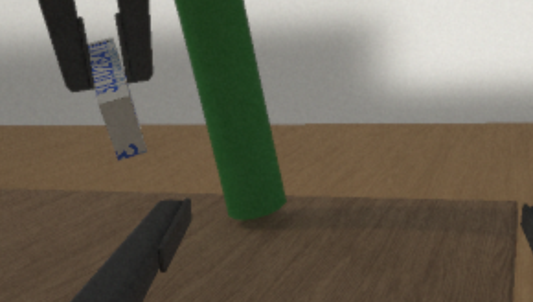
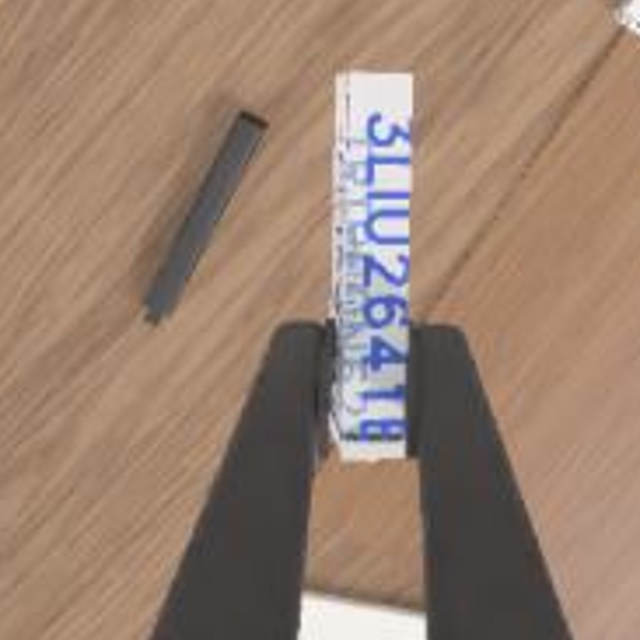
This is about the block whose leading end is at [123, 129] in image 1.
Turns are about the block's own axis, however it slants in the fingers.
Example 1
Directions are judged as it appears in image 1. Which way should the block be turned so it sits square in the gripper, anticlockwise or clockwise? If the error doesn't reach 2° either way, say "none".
Clockwise
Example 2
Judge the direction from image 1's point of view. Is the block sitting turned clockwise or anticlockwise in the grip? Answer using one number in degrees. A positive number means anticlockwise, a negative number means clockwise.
+7
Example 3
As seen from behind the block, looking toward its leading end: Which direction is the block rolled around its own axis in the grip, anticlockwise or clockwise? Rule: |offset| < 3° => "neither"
Clockwise
